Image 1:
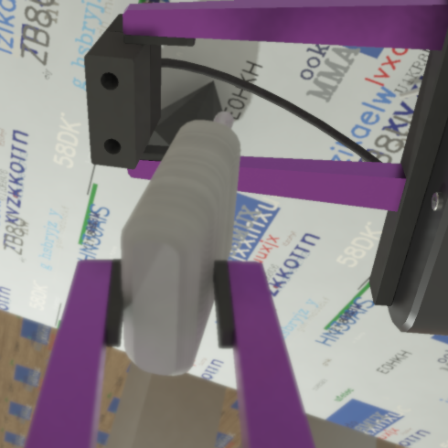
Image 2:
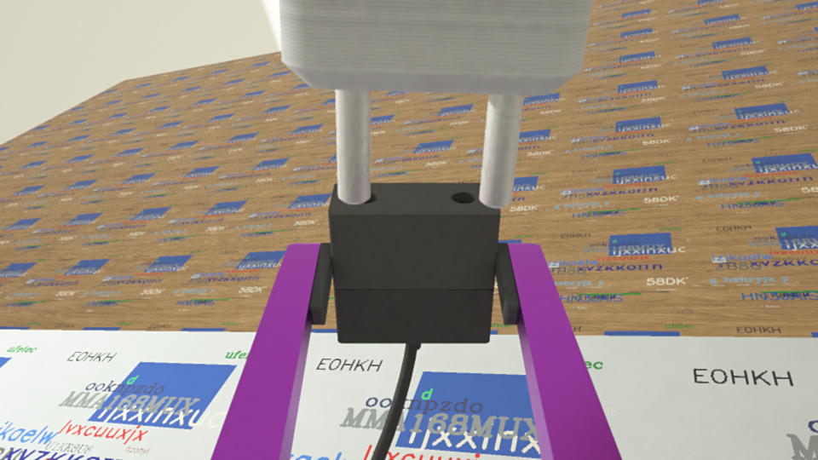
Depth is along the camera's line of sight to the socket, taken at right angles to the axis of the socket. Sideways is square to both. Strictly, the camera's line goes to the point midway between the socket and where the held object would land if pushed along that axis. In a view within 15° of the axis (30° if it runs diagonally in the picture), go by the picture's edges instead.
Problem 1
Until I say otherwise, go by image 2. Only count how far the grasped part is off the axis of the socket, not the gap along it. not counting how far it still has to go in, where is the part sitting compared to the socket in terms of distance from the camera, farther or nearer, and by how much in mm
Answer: nearer, 32.1 mm

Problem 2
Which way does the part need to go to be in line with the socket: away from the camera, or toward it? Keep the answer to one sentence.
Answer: It needs to go away from the camera.

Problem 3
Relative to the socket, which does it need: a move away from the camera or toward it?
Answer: away

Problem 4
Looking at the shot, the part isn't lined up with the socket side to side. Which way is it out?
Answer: Right

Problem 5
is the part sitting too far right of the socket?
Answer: yes

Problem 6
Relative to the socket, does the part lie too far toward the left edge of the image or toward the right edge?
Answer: It lies too far toward the right edge.

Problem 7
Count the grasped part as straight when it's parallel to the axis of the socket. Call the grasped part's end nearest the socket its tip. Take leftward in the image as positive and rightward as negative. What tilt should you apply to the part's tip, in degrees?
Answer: -2°

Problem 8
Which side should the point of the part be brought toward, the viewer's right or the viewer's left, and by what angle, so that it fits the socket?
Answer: The viewer's right, 2°

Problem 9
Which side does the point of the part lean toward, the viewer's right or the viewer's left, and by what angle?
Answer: The viewer's left, 2°

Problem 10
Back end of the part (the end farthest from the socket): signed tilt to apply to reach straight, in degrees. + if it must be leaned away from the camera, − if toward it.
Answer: -3°

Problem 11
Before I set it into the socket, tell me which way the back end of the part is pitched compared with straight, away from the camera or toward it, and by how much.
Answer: Away from the camera by 3°

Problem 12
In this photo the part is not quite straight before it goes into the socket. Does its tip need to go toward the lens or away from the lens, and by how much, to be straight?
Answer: Away from the lens, 3°
